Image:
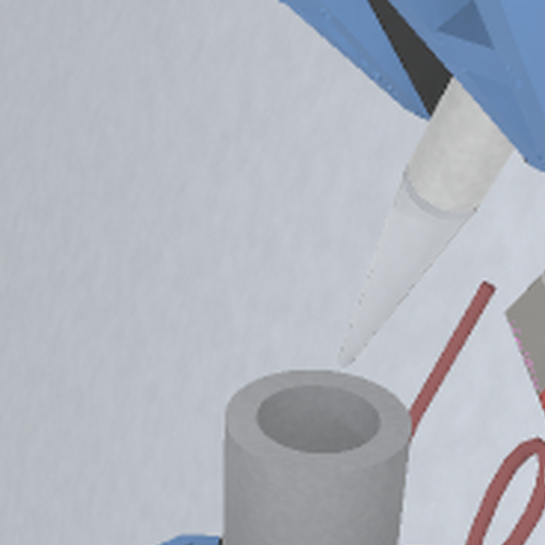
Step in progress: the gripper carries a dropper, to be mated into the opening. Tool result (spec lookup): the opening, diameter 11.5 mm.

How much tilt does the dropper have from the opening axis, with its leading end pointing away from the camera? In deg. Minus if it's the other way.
25

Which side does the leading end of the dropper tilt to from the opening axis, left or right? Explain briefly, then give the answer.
Leading end at [344, 361]
30 mm back along its center line: [469, 139]
If it were straight, that would be at [370, 28]
The difference has a component of 101.3 px right
At about 13.49 px/mm, that's 101.3 / 13.49 = 7.5 mm
Its rear end leans asin(7.5 / 30) = 14° that way, so its leading end points left
So: left
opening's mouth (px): [318, 418]
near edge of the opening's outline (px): [315, 453]
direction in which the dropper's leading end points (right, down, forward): [-0.28, 0.47, 0.83]
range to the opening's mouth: 11.5 cm
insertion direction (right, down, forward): [-0.06, 0.83, 0.56]
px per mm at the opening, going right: 10.8

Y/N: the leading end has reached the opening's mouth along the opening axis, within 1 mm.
no
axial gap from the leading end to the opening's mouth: 5.5 mm
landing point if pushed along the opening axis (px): [340, 412]
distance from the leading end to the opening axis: 2.3 mm
